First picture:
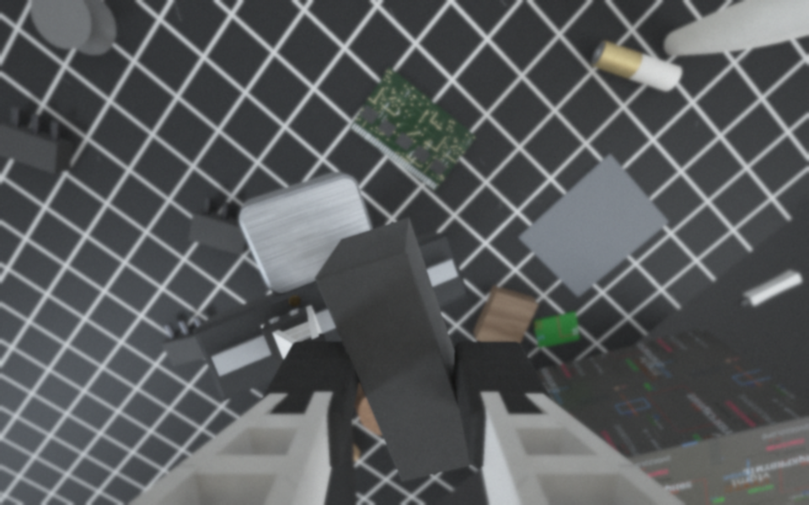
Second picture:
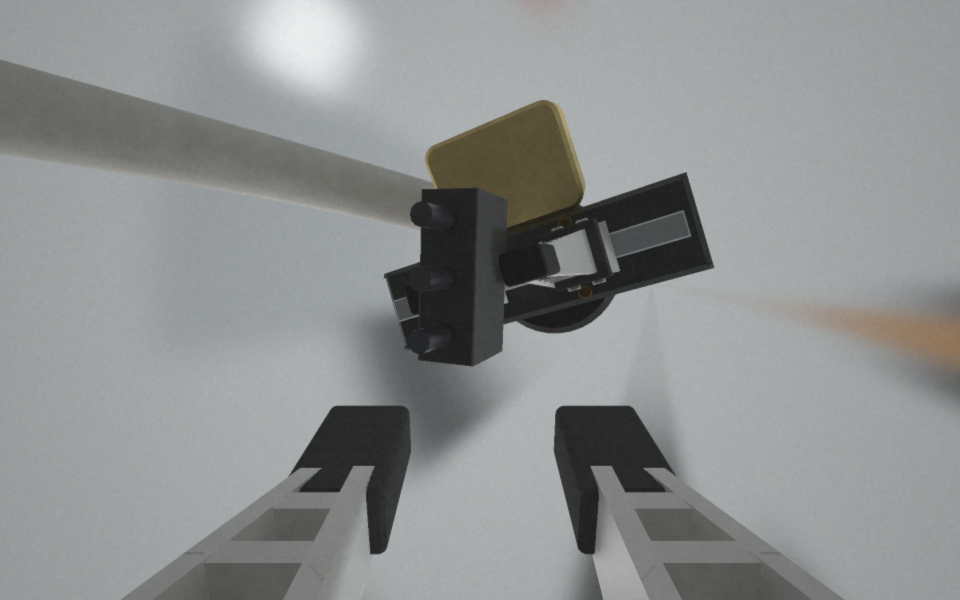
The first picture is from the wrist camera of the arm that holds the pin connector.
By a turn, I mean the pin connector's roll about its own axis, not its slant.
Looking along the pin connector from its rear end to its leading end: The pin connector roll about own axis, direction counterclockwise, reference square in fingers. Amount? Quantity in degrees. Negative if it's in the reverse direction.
19
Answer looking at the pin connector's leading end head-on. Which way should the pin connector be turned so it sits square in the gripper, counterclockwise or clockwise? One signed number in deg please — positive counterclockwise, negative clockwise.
19
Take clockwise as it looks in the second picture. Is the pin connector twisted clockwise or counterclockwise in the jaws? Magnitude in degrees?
19° clockwise
